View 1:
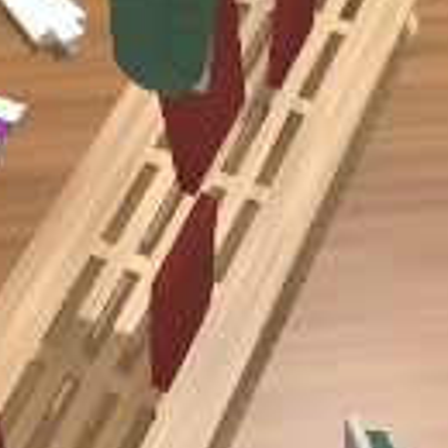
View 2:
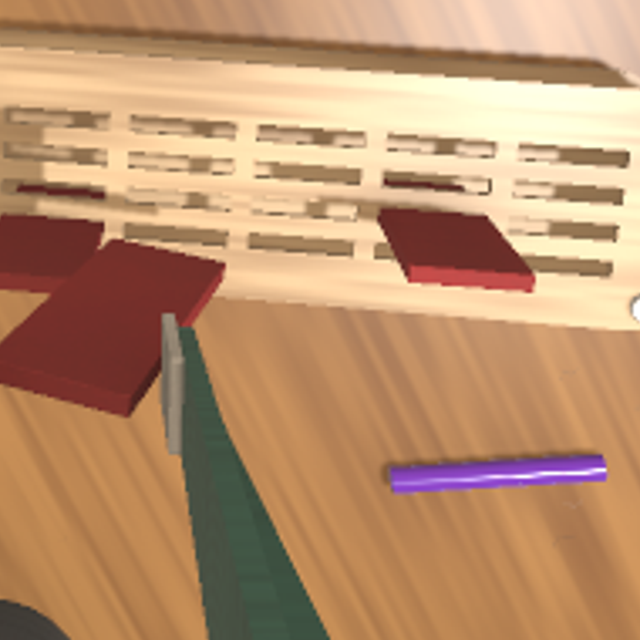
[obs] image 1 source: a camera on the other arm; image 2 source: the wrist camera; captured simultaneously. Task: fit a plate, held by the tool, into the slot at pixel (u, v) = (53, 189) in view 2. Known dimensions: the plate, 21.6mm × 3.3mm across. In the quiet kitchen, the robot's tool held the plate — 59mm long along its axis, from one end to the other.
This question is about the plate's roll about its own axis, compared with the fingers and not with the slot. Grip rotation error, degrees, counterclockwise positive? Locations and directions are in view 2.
-6°
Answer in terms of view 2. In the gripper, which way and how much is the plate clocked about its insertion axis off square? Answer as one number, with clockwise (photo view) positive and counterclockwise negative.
6°
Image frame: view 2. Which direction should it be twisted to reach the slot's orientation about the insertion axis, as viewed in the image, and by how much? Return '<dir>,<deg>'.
counterclockwise,3
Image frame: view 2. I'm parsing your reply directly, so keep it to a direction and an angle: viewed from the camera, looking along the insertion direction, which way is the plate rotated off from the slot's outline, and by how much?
clockwise 3°
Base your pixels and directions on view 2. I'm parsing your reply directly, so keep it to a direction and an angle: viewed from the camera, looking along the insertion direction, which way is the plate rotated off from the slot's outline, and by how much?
clockwise 3°
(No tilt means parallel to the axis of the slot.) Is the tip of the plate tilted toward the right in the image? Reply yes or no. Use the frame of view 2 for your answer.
yes
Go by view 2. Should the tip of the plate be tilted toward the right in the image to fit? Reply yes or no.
no
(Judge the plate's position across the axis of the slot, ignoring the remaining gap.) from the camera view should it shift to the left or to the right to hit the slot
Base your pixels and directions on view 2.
to the left
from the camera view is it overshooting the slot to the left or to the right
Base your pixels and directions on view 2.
to the right
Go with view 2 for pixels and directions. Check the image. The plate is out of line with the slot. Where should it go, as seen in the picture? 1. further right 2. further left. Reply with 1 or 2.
2
